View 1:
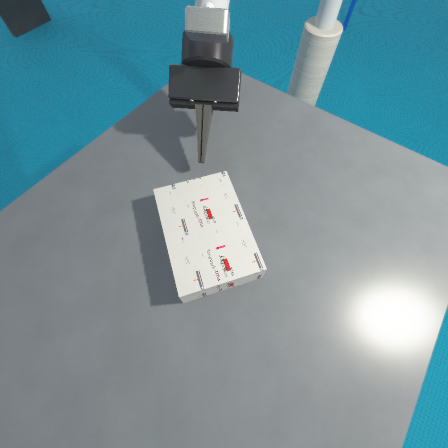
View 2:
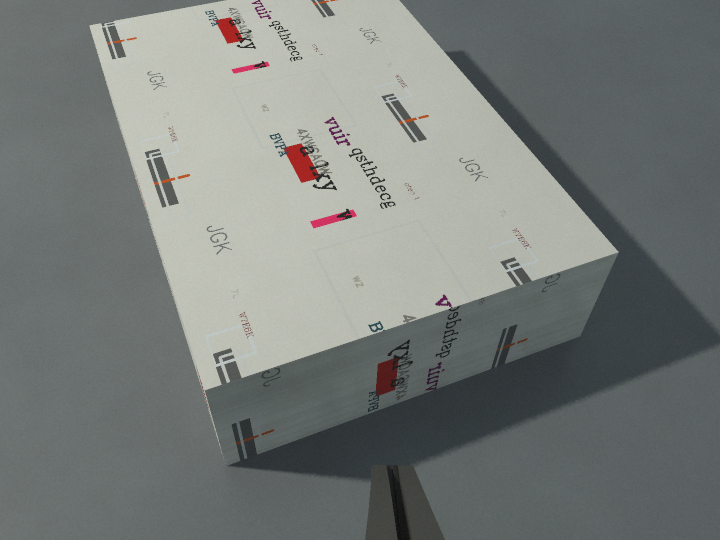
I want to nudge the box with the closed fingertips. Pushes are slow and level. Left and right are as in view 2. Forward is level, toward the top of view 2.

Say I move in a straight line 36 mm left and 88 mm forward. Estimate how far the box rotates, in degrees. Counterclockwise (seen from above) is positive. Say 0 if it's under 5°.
-16

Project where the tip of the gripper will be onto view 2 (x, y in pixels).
(258, 198)

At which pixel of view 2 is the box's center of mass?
(315, 169)
